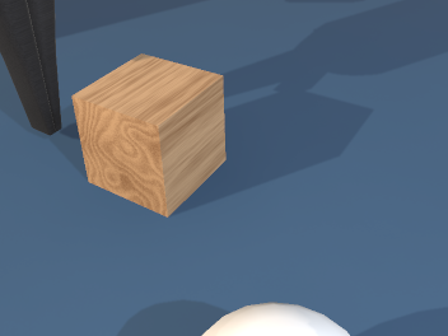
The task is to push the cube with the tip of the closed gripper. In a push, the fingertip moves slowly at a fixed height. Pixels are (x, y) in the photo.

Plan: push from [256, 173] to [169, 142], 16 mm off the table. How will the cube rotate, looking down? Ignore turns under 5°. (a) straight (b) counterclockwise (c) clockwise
a
